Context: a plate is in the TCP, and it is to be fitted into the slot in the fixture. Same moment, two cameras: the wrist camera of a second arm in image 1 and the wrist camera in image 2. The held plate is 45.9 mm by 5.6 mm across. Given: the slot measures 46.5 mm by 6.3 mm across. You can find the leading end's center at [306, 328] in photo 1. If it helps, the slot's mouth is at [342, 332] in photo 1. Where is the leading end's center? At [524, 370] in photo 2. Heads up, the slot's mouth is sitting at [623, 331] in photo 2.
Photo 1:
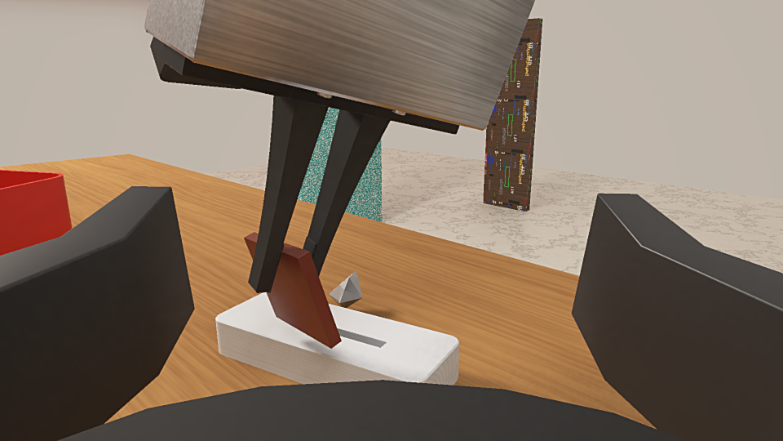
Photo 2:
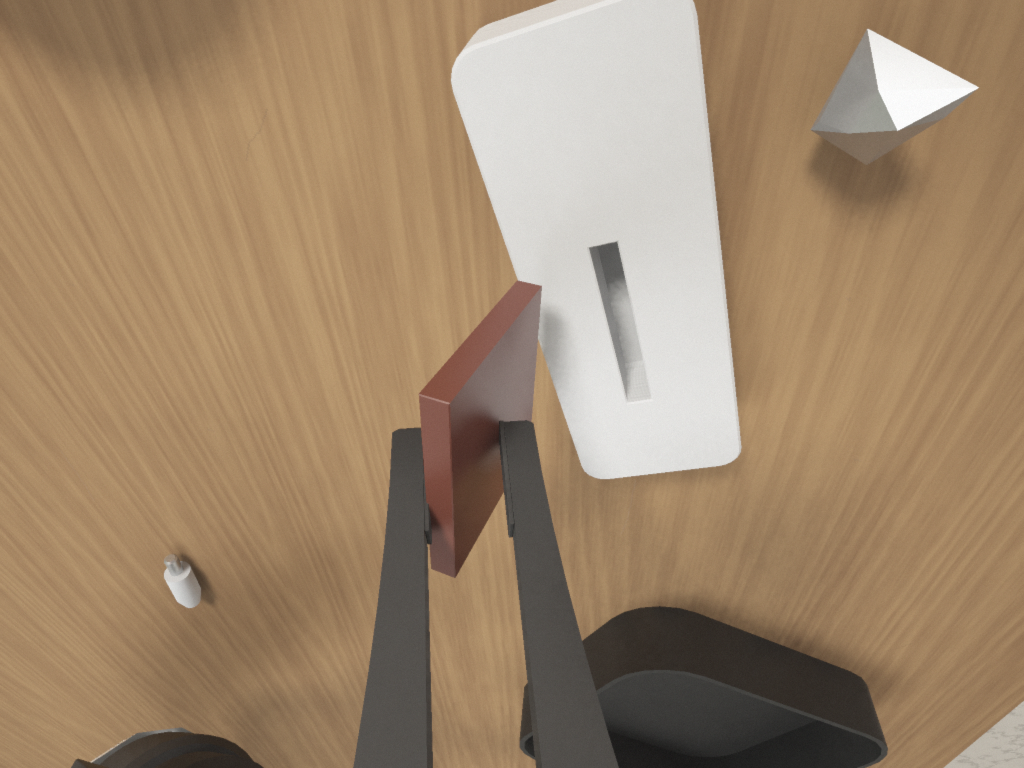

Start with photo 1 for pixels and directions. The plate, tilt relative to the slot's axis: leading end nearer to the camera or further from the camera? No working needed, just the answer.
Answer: further

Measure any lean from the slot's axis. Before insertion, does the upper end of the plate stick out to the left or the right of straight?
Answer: left

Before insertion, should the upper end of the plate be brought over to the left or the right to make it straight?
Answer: right

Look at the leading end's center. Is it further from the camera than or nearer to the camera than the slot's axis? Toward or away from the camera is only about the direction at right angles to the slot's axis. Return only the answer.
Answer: nearer

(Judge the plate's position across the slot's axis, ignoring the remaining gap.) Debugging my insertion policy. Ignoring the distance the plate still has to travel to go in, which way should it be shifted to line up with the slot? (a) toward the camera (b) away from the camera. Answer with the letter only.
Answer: b

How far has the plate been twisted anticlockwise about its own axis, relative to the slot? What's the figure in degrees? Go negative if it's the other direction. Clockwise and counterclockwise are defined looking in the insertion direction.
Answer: -19

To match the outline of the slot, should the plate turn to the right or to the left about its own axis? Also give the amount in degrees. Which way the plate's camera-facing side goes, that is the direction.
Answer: right, 19°
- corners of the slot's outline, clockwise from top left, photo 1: [300, 324], [308, 319], [387, 341], [380, 347]
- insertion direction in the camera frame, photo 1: [0.00, 0.96, 0.27]
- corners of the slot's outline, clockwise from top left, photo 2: [588, 248], [617, 242], [651, 400], [627, 403]
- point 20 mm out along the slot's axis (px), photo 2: [626, 385]
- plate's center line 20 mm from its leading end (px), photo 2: [489, 422]
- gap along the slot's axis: 1.2 cm
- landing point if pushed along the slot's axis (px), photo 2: [528, 340]
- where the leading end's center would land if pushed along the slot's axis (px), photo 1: [308, 352]

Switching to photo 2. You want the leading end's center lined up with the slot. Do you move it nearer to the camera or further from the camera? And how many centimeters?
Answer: nearer, 0.4 cm

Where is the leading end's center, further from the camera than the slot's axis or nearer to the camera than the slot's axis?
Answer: further

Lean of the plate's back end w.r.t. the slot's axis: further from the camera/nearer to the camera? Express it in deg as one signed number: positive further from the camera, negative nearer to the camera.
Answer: -4

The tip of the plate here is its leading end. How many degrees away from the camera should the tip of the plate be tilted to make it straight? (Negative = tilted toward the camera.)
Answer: -4°
